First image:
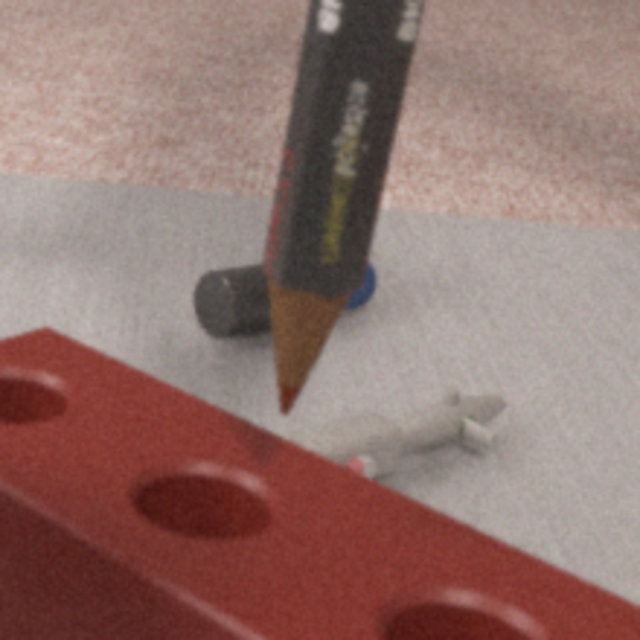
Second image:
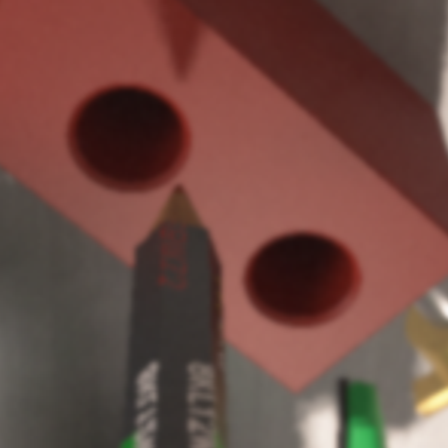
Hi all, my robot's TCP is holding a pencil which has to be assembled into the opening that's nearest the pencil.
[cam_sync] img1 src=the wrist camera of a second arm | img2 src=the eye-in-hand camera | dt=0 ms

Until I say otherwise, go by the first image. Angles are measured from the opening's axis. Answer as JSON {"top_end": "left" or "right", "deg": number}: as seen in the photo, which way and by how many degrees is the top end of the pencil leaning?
{"top_end": "right", "deg": 3}
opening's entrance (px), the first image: (204, 498)
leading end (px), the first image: (284, 413)
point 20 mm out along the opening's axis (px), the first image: (224, 327)
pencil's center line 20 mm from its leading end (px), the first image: (320, 231)
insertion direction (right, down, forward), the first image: [-0.08, 0.92, 0.39]
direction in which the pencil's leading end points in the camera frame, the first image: [-0.13, 0.91, 0.40]
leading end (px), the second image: (179, 187)
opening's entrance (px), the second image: (128, 139)
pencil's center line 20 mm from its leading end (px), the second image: (177, 280)
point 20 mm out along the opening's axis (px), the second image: (114, 221)
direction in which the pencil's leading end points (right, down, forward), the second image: [0.01, -0.53, 0.85]
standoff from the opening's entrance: 11 mm
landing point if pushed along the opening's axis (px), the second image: (183, 143)
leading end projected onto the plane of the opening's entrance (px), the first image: (270, 506)

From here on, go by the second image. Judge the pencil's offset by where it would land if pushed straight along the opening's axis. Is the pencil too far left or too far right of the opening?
right

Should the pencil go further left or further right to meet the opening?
left
